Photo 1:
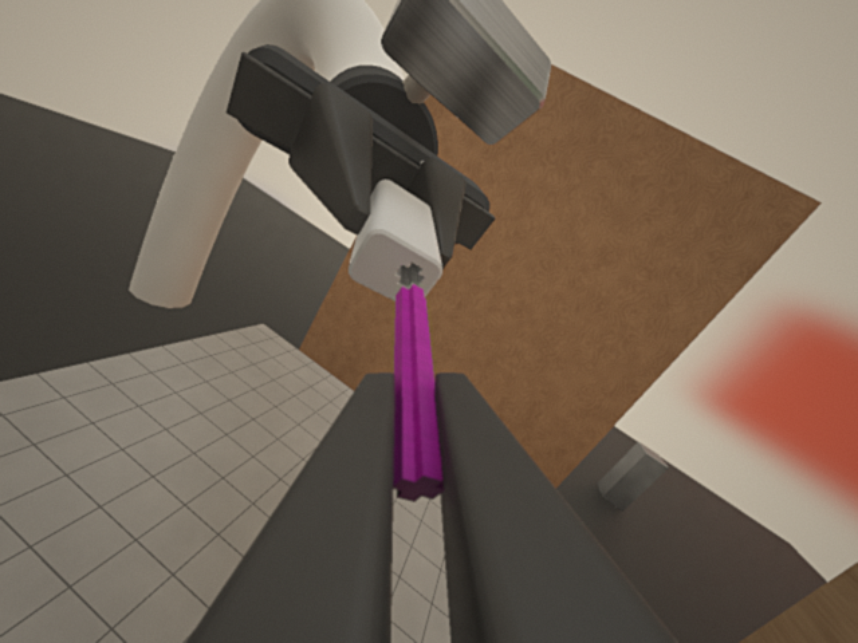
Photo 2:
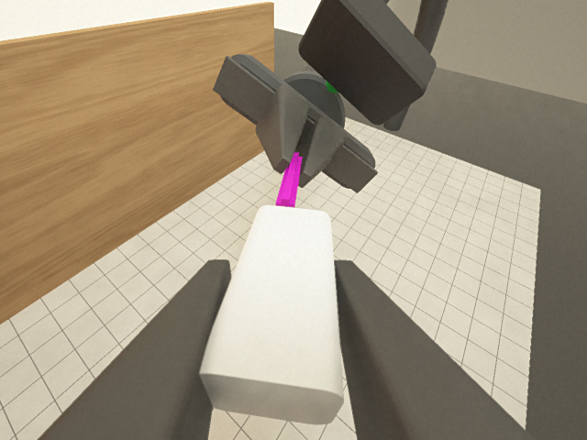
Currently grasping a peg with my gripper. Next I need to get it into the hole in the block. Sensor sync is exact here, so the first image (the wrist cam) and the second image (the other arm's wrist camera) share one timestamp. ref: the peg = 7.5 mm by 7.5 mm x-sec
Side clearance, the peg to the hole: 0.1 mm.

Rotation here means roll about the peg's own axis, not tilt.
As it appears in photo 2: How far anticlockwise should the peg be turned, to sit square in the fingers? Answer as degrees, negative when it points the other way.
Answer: -31
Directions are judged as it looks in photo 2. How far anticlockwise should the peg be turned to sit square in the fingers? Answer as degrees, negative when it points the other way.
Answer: -31
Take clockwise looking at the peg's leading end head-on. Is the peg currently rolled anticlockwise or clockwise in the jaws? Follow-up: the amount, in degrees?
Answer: anticlockwise, 31 deg
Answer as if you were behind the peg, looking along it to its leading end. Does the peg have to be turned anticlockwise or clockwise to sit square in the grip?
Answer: anticlockwise
